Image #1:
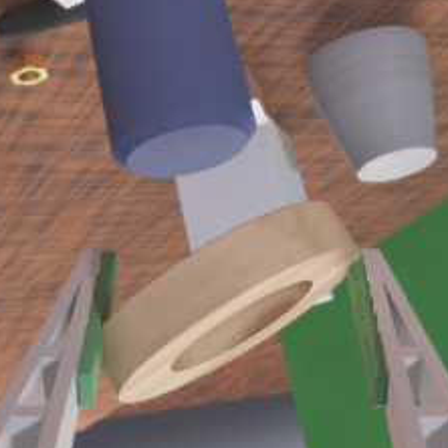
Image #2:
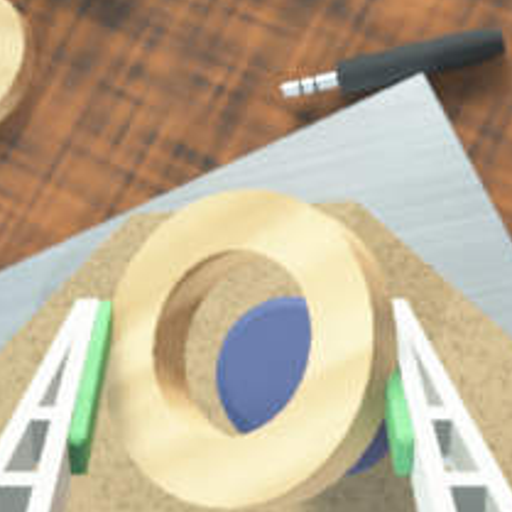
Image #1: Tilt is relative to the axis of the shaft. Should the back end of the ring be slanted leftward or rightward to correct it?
It should be slanted leftward.
